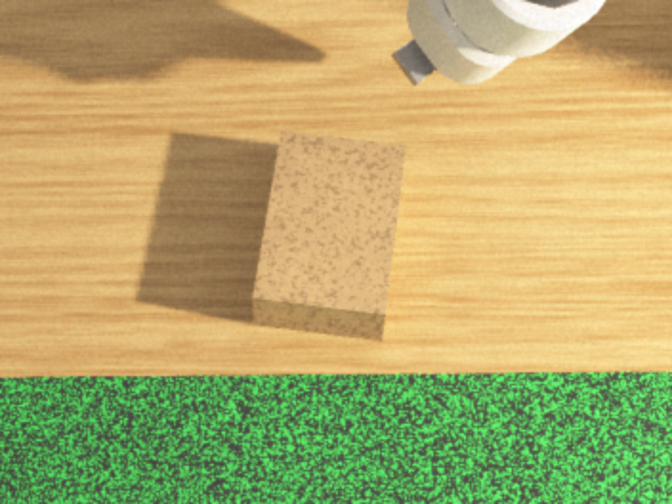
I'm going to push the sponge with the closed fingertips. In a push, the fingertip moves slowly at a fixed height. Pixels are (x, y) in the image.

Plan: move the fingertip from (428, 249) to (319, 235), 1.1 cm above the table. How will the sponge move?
It slides along with almost no turn.
